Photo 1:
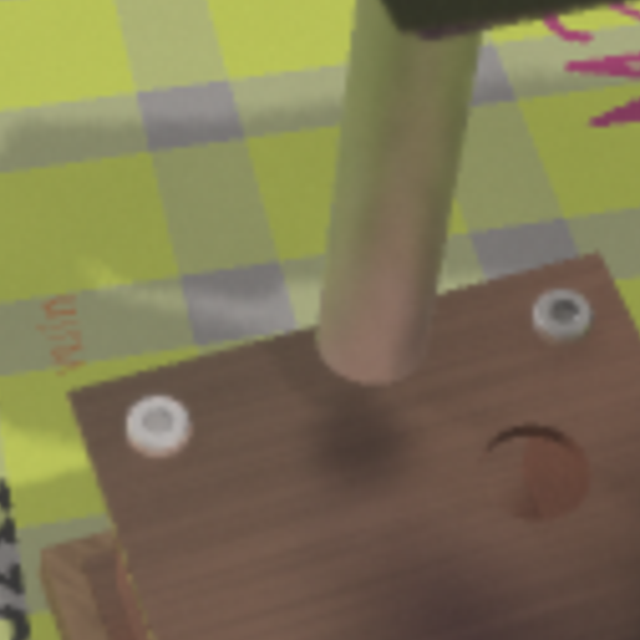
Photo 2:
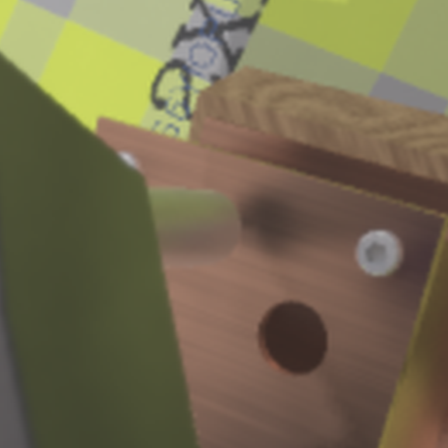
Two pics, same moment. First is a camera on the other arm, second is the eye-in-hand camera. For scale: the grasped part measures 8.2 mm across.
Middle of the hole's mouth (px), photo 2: [292, 338]

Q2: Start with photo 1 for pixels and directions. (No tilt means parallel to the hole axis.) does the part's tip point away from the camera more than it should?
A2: no
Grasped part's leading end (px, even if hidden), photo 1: [370, 348]
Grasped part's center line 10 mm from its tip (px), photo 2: [168, 227]

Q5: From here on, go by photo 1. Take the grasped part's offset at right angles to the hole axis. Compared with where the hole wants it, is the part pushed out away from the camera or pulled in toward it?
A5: Pushed out

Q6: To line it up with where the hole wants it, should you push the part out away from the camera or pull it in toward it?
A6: Pull in
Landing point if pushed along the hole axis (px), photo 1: [365, 395]
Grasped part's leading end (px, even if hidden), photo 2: [209, 227]
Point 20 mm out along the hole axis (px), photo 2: [202, 362]

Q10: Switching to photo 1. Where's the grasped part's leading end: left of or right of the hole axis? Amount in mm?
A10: Left, 14 mm

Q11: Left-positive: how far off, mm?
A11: 14 mm
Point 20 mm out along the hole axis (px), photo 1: [570, 320]
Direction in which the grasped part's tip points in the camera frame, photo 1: [-0.12, 0.58, 0.80]
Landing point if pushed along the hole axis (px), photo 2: [237, 223]
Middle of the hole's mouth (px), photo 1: [535, 472]
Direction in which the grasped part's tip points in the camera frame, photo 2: [0.57, -0.06, 0.82]

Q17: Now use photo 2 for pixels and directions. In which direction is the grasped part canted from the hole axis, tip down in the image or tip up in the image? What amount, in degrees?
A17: Down, 2 deg

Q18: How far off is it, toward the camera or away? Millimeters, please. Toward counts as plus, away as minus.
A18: -4 mm
